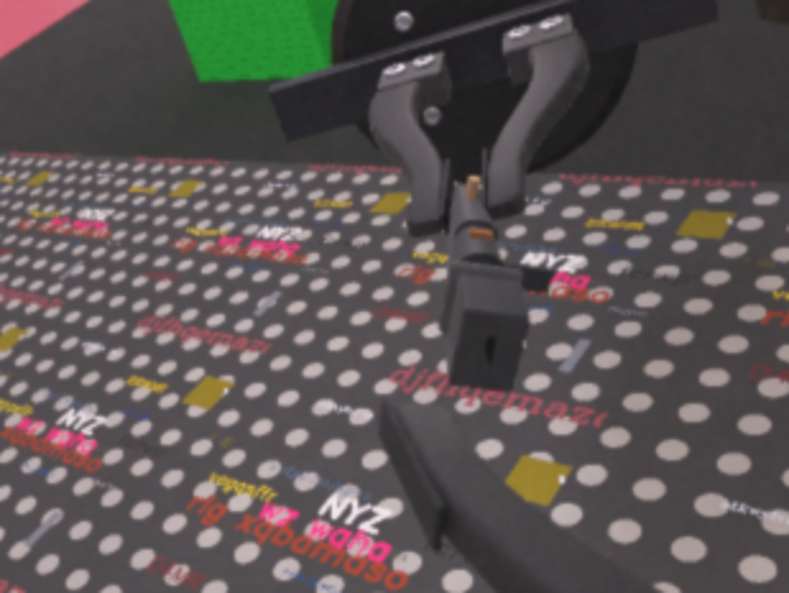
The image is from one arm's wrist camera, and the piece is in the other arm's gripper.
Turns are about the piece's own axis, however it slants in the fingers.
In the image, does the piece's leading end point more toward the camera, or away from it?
Toward

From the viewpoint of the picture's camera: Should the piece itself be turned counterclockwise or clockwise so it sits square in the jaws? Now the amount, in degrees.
25.5 degrees counterclockwise

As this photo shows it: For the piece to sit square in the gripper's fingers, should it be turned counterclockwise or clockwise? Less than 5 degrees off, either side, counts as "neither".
Counterclockwise
